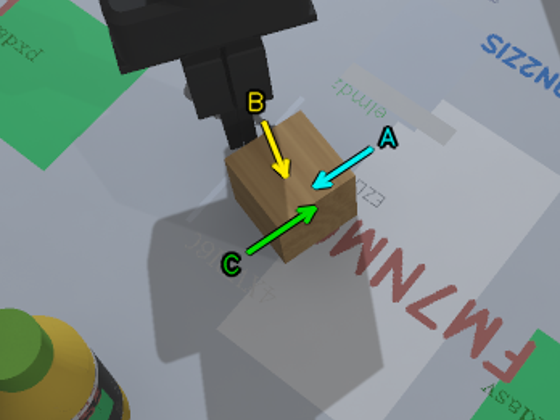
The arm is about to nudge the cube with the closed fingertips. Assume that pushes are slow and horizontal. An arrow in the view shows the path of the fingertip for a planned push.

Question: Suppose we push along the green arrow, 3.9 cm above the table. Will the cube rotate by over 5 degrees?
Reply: Yes
